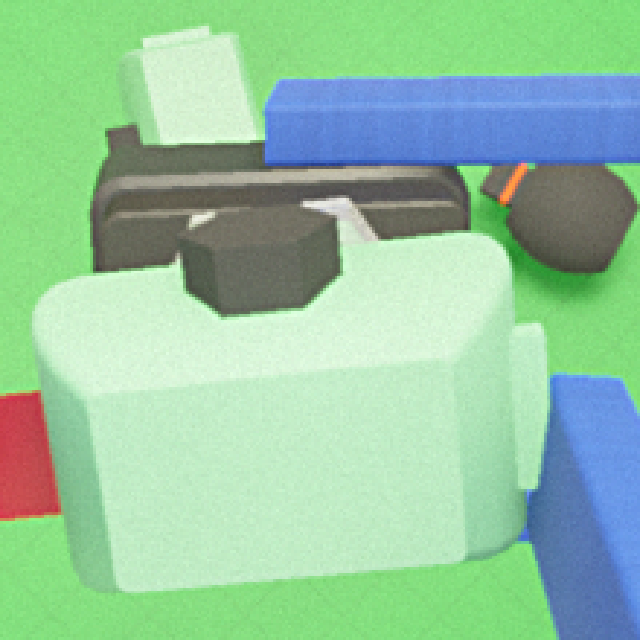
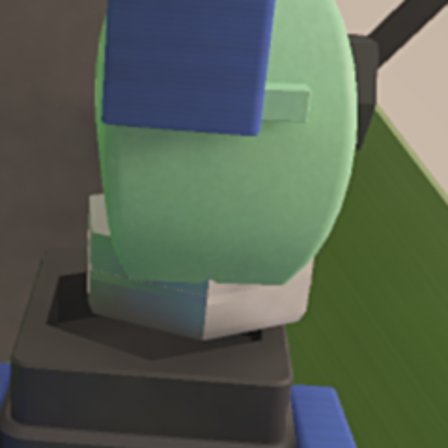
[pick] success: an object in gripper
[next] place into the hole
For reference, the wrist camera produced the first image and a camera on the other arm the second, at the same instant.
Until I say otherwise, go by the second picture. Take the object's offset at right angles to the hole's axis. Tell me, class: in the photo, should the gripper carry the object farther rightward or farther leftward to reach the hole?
It should carry it farther leftward.

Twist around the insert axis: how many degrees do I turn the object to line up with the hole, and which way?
6°, clockwise

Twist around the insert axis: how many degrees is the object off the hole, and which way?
6°, counterclockwise

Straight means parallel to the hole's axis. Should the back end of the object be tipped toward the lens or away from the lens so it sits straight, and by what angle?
Toward the lens, 3°

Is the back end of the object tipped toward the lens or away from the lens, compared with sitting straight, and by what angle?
Away from the lens, 3°

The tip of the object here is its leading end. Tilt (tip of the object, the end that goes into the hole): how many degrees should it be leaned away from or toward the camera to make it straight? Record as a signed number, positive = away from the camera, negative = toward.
3°
